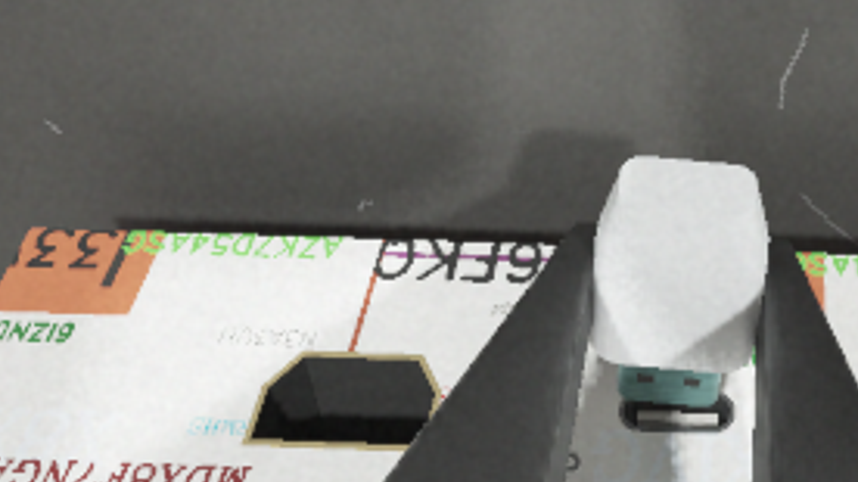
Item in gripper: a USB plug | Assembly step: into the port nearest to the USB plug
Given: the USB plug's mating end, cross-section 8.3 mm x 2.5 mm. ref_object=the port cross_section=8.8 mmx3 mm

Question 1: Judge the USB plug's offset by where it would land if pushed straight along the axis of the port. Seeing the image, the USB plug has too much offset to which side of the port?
The left
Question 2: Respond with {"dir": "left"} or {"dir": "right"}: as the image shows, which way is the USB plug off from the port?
{"dir": "left"}
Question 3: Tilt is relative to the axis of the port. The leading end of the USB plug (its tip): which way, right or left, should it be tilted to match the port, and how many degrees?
Right, 5°
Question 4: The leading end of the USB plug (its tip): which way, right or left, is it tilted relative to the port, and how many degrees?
Left, 5°
